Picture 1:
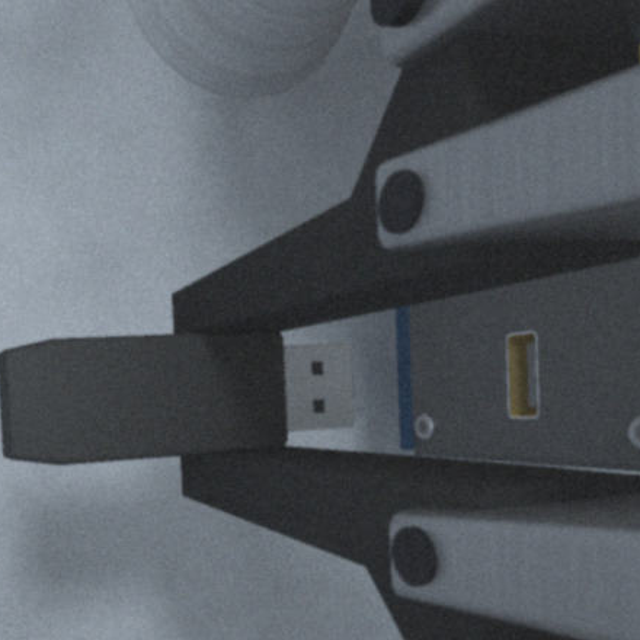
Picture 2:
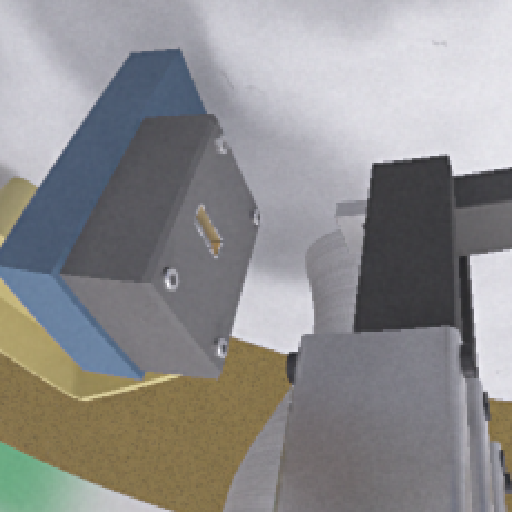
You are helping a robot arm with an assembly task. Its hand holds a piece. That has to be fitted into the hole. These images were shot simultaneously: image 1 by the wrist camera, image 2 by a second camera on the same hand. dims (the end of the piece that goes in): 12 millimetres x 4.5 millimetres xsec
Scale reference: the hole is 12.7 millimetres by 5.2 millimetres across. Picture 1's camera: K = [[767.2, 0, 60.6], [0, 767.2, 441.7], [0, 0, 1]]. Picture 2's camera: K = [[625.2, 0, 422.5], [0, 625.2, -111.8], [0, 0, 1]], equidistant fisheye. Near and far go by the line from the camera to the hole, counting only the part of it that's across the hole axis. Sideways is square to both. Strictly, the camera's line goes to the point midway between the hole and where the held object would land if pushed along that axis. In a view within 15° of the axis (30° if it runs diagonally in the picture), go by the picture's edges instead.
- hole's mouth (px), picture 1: (522,375)
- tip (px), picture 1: (344,385)
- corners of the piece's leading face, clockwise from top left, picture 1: (334,345), (352,342), (355,427), (337,426)
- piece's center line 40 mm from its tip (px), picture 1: (77,401)
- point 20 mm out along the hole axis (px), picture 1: (409,382)
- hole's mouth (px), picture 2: (208,231)
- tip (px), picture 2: (343,228)
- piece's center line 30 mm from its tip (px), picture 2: (488,212)
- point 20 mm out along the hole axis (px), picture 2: (293,230)
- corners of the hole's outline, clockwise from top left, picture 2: (200,204), (221,241), (216,257), (194,221)
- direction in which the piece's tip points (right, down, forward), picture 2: [-0.99, 0.16, 0.05]
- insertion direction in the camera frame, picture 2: [-0.98, 0.17, 0.05]
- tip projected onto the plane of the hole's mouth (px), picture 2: (208,232)
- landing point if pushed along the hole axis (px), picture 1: (523,375)
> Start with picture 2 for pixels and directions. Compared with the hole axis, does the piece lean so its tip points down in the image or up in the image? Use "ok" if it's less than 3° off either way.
ok
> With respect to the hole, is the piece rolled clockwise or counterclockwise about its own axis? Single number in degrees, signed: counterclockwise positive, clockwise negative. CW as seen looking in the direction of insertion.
0
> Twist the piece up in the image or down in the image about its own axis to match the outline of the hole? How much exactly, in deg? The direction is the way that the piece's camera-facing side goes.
0°
